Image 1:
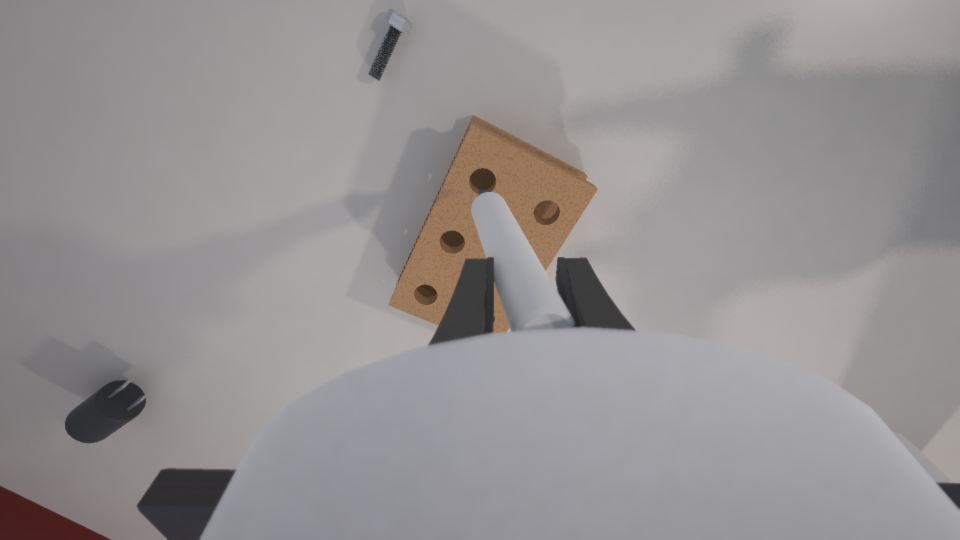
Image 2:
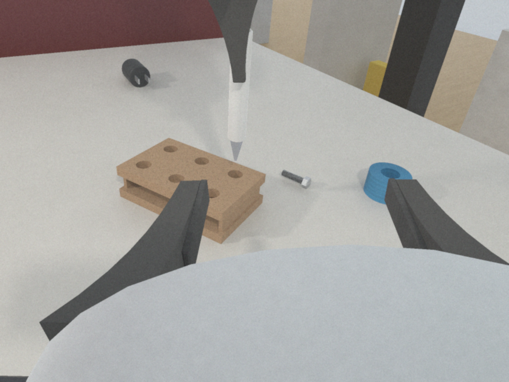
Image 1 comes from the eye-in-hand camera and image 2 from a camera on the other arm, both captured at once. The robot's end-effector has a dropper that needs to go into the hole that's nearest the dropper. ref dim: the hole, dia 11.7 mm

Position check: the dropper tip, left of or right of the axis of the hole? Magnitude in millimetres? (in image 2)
left, 0.6 mm

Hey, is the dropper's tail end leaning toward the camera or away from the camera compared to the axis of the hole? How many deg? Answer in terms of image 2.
toward, 8.5°

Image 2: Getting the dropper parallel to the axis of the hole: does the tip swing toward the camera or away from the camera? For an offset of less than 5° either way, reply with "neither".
toward

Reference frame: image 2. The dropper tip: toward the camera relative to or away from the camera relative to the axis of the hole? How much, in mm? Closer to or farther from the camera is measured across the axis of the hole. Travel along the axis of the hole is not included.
away, 0.6 mm

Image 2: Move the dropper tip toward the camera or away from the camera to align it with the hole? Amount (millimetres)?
toward, 0.6 mm

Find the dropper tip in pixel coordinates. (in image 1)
[480, 191]

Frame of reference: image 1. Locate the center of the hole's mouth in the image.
[482, 181]

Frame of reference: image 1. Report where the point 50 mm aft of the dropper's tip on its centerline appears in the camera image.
[503, 241]

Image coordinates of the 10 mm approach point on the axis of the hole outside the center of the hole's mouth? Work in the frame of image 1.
[482, 188]

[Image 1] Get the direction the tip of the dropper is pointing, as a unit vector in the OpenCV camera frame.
[-0.13, -0.46, 0.88]

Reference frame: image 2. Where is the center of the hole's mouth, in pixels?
[235, 174]

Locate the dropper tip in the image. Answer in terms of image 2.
[235, 160]

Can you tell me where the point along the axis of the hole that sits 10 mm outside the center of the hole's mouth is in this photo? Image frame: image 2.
[236, 162]

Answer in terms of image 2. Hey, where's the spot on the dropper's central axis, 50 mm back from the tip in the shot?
[238, 101]

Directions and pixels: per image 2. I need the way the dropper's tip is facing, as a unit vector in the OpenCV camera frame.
[-0.07, 0.73, 0.68]

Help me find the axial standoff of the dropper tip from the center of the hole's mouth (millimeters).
12.1 mm

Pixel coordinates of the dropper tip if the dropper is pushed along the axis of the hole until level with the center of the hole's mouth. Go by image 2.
[234, 173]

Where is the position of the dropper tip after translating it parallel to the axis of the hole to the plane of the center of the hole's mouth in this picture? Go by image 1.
[481, 183]
